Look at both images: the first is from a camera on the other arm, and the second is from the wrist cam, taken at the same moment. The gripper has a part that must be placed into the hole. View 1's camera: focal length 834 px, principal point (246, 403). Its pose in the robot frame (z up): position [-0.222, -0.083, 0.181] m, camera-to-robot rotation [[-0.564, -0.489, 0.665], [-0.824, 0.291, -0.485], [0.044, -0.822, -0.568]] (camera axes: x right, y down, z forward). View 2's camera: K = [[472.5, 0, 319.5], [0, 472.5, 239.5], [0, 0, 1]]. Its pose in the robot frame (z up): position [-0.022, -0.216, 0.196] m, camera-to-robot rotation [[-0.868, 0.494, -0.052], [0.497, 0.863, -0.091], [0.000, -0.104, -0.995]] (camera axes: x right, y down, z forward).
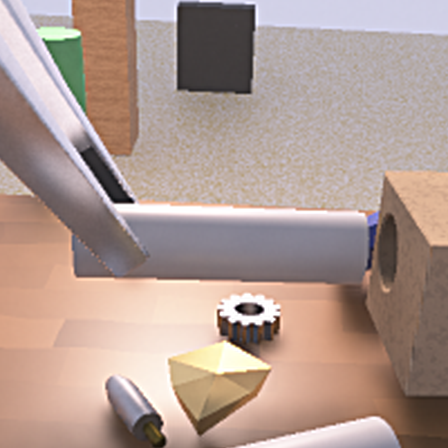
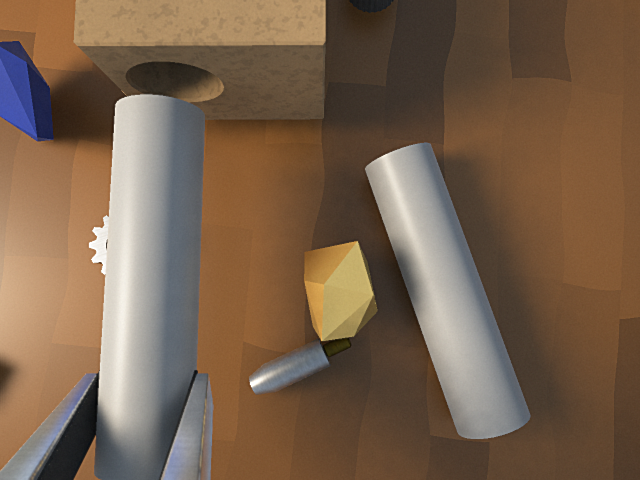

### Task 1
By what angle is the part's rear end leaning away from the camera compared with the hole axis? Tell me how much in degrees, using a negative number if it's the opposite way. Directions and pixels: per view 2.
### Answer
-1
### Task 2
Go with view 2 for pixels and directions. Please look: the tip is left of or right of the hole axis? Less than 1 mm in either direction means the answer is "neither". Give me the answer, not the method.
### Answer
left
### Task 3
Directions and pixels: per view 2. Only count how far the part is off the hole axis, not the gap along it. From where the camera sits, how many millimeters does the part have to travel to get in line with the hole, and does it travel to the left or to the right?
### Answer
4.1 mm, to the right
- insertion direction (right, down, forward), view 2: [-0.01, -0.99, 0.10]
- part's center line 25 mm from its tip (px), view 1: (295, 246)
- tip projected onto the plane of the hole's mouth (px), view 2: (162, 84)
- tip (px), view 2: (161, 113)
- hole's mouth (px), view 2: (176, 83)
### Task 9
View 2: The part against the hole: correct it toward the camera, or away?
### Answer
toward the camera
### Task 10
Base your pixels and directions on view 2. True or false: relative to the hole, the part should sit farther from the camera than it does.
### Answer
False
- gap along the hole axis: 0.0094 m
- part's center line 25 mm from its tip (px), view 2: (158, 189)
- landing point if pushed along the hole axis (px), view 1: (384, 249)
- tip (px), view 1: (360, 248)
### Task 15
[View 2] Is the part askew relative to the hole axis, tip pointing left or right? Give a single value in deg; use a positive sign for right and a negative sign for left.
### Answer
1
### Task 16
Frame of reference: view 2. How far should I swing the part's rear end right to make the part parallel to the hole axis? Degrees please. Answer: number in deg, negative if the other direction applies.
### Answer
1
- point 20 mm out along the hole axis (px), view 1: (334, 252)
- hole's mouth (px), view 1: (387, 252)
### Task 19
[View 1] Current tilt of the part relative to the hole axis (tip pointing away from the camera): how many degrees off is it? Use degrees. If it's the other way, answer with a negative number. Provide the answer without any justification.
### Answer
0
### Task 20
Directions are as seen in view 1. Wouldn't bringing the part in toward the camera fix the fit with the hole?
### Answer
Yes
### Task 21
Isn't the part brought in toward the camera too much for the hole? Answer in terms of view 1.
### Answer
No
